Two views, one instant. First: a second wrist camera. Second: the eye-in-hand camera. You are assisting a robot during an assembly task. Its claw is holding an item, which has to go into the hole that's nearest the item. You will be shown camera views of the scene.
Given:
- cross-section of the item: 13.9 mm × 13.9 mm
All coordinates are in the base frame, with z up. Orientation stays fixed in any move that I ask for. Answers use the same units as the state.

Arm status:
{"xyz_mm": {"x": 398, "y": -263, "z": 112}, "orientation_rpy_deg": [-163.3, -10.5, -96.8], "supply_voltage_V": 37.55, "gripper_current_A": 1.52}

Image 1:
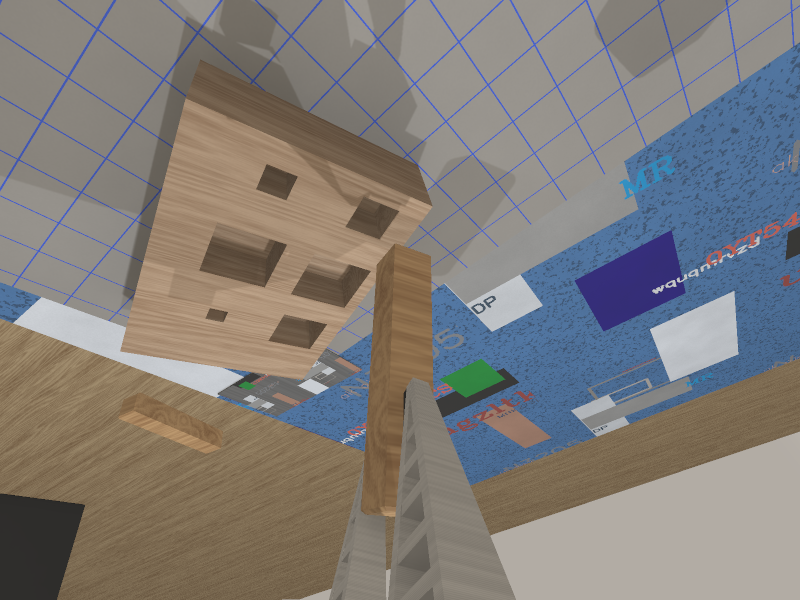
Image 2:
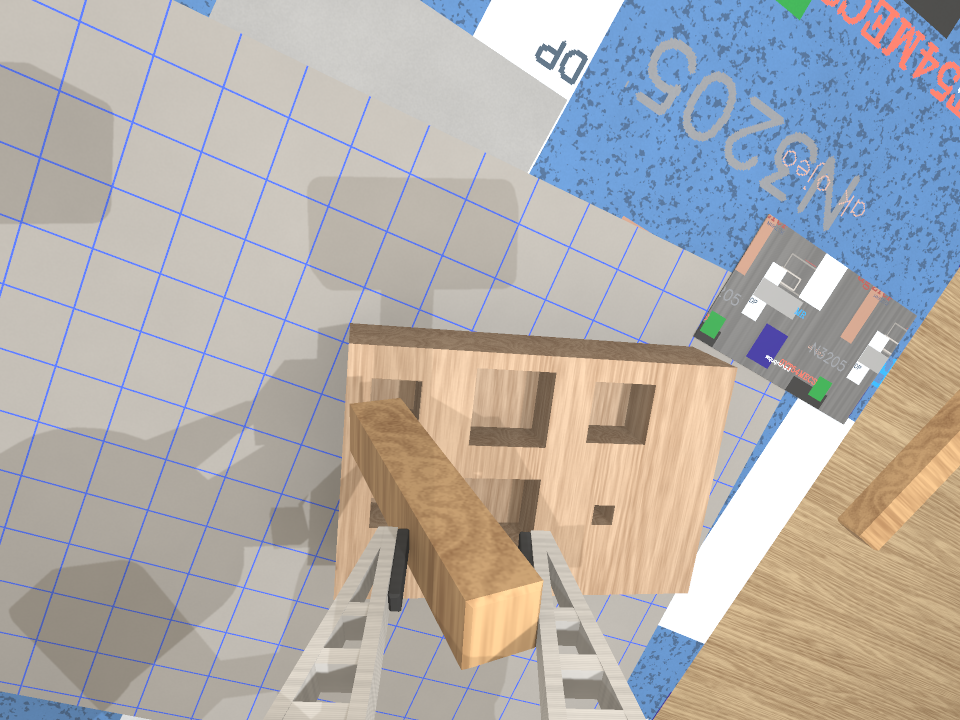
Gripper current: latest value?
1.52 A
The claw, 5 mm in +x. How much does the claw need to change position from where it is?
{"x": 5, "y": 0, "z": 0}
